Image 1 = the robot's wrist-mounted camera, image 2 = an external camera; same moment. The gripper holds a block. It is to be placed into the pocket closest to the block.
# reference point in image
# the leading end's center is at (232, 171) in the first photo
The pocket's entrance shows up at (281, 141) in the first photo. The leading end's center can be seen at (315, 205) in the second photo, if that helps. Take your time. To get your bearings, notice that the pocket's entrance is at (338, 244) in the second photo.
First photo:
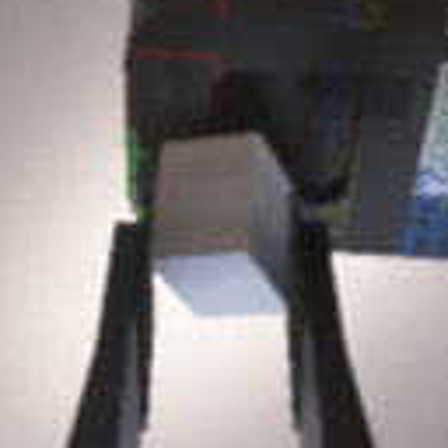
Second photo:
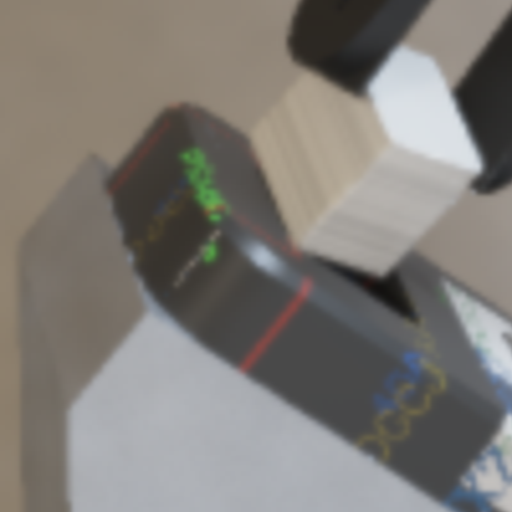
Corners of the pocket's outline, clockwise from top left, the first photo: (211, 68), (366, 77), (345, 207), (205, 199)
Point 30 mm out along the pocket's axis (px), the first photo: (278, 287)
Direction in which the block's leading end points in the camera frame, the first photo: [0.10, -0.89, 0.44]
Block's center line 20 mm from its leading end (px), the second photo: (412, 100)
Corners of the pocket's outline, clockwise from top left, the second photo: (251, 156), (386, 248), (426, 334), (287, 239)
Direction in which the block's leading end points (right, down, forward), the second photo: [-0.63, 0.69, 0.36]
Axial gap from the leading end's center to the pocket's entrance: 3.4 mm
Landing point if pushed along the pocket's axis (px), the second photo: (298, 225)
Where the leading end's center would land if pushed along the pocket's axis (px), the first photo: (233, 156)

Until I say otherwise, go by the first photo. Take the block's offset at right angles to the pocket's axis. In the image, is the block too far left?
Yes

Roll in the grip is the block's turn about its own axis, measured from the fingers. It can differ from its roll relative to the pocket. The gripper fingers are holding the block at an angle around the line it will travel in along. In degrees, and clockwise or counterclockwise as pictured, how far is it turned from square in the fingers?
20.3 degrees, counterclockwise

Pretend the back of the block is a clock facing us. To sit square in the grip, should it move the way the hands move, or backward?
It should move the way the hands move, 20.3°.

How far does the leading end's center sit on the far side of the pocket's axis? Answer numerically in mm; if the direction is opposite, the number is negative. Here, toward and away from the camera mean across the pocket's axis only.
3.5

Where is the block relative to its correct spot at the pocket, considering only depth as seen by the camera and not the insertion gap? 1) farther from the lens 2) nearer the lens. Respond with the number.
1

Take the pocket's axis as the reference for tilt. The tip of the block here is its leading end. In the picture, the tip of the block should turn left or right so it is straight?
left

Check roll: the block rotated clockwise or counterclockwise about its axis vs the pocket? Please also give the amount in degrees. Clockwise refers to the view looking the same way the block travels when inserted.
Counterclockwise, 21.4°

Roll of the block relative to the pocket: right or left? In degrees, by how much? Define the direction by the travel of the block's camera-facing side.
Left, 21.4°

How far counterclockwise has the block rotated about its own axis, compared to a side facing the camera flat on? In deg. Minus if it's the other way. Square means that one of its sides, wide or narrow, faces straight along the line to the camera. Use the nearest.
23.0

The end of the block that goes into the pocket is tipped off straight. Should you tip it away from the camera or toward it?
away

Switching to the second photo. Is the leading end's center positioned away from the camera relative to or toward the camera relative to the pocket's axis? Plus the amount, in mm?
Toward, 6.3 mm
